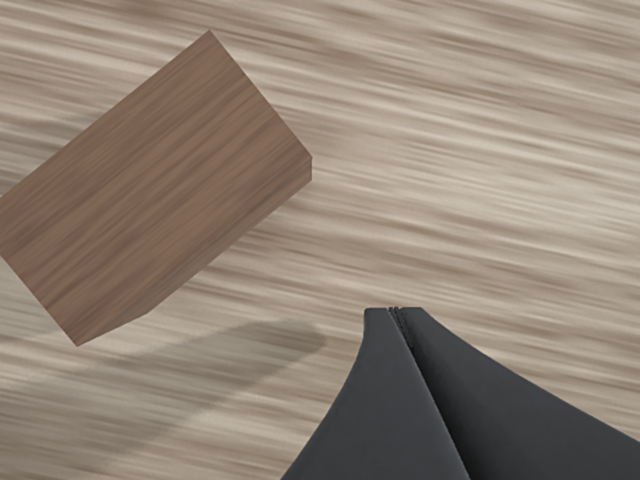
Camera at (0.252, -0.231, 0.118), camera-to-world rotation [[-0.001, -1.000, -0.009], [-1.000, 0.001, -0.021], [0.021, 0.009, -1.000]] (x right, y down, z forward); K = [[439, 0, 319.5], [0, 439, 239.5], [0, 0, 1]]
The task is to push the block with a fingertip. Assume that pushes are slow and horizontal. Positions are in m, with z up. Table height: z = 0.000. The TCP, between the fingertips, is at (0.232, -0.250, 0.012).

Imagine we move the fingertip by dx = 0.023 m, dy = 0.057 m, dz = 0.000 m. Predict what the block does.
It slides, and turns clockwise by about 35° (seen from above).

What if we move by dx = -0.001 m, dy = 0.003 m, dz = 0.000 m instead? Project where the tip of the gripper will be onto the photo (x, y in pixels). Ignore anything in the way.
(381, 327)
